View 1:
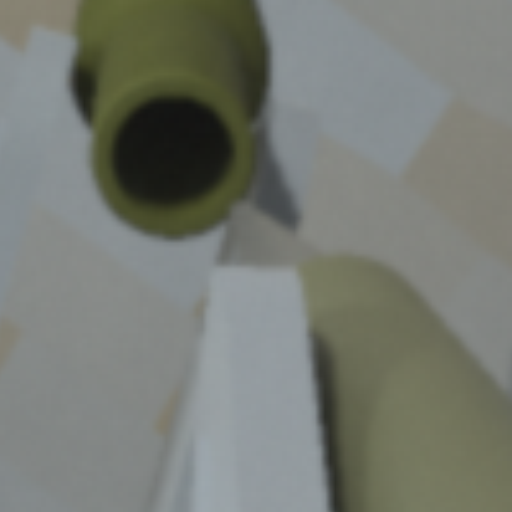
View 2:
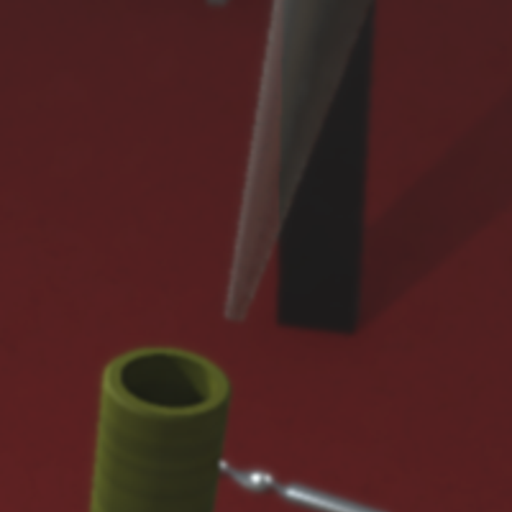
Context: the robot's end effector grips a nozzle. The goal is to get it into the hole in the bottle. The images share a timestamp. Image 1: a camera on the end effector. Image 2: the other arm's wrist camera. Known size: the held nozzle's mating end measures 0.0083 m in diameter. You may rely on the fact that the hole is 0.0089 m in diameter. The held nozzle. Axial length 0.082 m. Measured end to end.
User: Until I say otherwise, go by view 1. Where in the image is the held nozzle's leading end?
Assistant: (241, 213)
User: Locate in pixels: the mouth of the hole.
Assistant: (173, 156)
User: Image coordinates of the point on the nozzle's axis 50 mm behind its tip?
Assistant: (388, 425)
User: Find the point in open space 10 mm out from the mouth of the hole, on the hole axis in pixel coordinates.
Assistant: (174, 183)
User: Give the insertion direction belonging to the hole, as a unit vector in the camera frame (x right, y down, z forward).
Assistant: [0.02, 0.03, 1.00]
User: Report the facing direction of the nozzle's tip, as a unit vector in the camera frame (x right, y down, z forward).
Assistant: [-0.10, 0.02, 0.99]
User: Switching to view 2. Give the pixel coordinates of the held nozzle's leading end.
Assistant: (234, 316)
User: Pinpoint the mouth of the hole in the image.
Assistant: (167, 380)
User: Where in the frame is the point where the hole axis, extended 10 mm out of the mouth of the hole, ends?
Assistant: (179, 286)
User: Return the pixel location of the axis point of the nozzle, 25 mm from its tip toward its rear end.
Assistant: (306, 54)
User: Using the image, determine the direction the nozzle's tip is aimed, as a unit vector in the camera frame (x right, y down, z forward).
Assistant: [-0.14, 0.88, 0.46]
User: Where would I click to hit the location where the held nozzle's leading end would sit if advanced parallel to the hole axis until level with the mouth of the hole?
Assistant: (224, 388)
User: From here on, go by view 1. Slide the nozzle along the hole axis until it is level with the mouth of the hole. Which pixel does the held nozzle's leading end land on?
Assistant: (238, 191)
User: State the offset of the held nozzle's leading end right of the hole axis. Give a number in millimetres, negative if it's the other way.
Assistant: 4.5
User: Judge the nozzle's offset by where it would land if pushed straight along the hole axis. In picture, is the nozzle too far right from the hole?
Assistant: Yes
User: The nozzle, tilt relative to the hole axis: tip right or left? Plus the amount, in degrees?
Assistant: left, 7°
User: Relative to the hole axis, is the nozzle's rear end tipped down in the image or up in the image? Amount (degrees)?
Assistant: down, 1°
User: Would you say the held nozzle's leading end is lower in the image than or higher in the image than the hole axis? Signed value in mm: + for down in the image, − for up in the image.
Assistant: 2.4
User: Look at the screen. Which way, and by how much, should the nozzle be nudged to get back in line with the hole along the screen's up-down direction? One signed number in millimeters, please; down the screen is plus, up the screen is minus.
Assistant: -2.4 mm
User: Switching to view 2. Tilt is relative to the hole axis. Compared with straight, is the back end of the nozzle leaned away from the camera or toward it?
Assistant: Away from the camera
